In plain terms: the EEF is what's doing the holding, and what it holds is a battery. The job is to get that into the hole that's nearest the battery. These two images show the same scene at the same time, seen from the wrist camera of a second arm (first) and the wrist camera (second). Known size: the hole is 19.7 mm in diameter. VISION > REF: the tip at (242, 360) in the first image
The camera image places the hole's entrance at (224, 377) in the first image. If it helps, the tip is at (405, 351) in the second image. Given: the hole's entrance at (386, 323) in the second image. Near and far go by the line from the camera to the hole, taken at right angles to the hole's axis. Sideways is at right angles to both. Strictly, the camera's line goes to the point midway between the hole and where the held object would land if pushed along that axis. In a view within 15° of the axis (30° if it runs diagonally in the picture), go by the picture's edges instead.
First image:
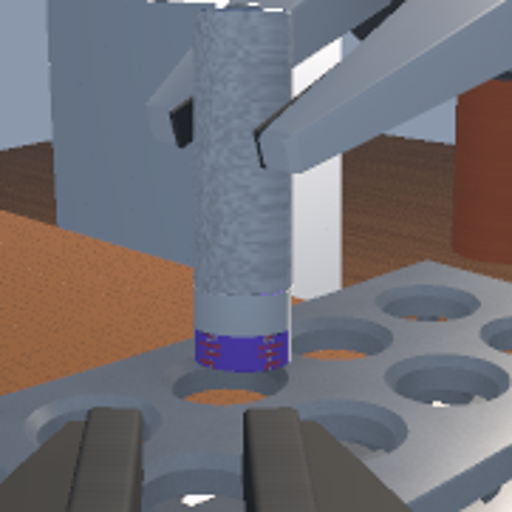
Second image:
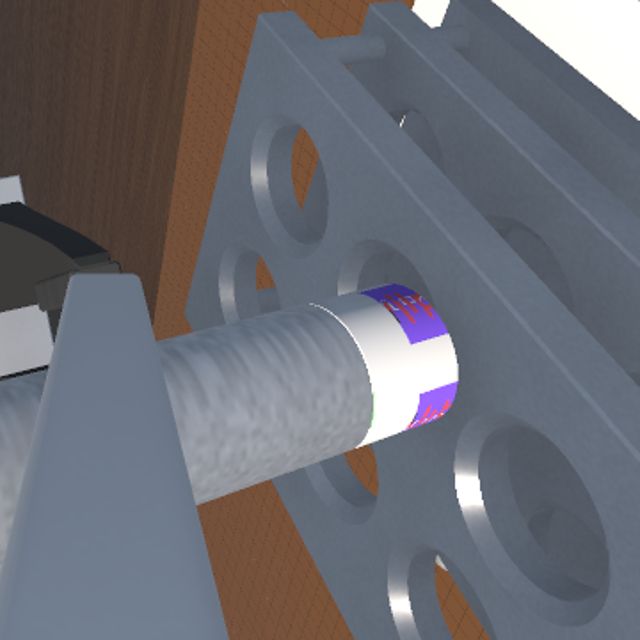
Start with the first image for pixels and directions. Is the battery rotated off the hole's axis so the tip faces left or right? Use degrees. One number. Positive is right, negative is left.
-1
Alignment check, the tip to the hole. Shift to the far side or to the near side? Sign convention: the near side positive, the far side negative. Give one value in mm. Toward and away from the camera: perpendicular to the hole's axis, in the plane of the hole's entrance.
4.8
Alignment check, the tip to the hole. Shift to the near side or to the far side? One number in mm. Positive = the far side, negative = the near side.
-4.8
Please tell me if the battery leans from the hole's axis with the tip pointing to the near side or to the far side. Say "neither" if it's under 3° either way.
near side
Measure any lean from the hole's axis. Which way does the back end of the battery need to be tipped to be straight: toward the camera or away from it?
The back end needs to be tipped toward the camera.
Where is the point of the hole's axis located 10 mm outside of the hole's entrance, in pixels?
(223, 327)
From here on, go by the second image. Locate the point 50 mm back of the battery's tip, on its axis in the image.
(65, 454)
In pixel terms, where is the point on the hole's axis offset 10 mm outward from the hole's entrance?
(324, 338)
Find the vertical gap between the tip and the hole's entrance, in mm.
1.3 mm
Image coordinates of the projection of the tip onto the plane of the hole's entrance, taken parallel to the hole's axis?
(413, 349)
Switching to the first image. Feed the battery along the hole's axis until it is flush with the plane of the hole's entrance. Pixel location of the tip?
(243, 367)
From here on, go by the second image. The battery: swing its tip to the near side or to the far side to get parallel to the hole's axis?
near side
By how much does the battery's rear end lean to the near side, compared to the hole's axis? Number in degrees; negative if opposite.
8
